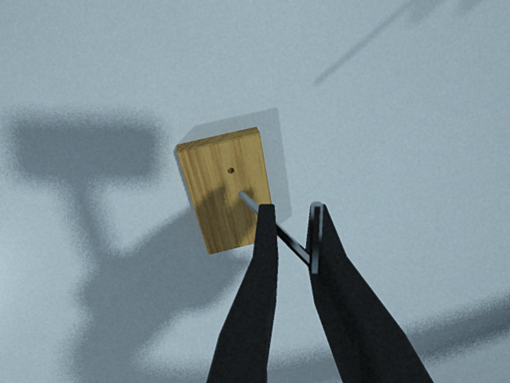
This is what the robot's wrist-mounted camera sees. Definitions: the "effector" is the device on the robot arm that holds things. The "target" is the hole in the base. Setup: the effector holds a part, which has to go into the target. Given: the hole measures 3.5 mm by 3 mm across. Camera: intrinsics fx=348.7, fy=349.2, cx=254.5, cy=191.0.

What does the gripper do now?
Tilt the part's rear end 15 degrees to the left and 3 degrees away from the viewer, pivoting on its leading end. Roll it 9 degrees anticlockwise, as seen from its rear end. Move the part 0.0017 m to the left and 0.0007 m away from the viewer. Then slide it straight in.
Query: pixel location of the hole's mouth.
(230, 170)
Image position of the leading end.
(241, 193)
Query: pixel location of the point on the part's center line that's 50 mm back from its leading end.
(303, 254)
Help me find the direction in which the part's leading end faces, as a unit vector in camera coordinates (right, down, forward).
[-0.41, -0.36, 0.84]
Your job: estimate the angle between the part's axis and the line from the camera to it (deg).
32 degrees
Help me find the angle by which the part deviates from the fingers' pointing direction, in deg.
26 degrees
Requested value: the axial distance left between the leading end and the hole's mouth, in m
0.0242 m
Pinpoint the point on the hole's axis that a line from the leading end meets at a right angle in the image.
(237, 195)
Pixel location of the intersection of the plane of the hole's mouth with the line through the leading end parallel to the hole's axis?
(233, 168)
